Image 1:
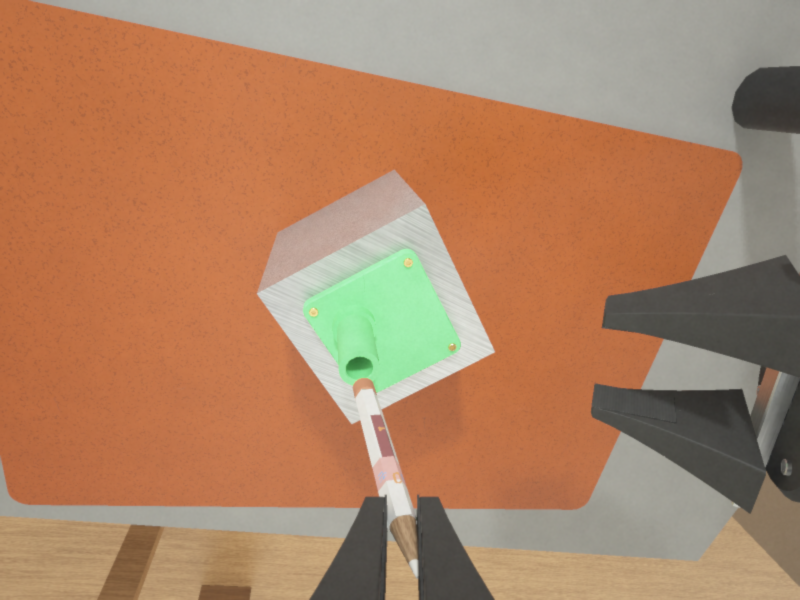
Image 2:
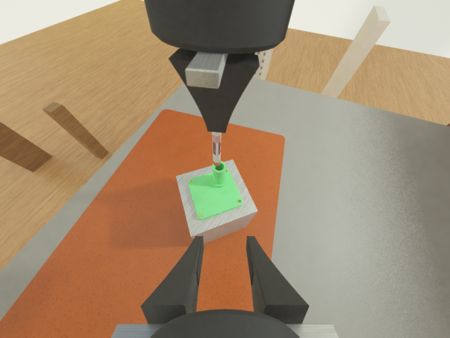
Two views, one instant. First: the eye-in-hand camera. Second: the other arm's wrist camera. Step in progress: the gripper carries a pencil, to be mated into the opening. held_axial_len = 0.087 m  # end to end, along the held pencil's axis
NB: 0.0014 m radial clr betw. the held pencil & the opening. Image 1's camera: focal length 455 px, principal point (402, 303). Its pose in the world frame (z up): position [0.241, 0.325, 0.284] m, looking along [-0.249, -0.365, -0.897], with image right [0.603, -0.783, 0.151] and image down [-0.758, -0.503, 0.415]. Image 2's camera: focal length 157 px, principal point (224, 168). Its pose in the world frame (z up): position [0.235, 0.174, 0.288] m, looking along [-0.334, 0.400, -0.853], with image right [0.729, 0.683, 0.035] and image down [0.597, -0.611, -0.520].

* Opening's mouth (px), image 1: (359, 368)
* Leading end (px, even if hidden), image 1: (362, 385)
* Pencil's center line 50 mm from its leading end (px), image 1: (387, 470)
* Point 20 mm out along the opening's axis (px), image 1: (362, 396)
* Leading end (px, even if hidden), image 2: (216, 163)
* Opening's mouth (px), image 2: (219, 166)
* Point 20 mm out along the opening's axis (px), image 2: (219, 157)
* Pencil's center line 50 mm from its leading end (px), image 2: (216, 138)
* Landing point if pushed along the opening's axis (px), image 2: (216, 166)
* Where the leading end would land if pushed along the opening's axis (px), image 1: (361, 374)
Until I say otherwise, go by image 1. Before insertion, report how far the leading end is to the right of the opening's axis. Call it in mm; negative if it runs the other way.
0.5
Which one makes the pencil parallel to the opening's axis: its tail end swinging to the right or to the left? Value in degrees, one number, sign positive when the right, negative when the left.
-5
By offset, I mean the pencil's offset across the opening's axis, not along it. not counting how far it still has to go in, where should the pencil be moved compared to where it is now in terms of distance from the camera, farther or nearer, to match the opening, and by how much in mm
nearer, 3.1 mm
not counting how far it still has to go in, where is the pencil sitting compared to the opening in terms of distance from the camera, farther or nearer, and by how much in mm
farther, 3.1 mm
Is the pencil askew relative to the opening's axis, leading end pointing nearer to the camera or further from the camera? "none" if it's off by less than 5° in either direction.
none
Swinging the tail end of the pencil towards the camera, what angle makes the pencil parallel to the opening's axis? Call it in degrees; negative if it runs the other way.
-1
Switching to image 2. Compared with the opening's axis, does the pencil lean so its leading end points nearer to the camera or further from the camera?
Further
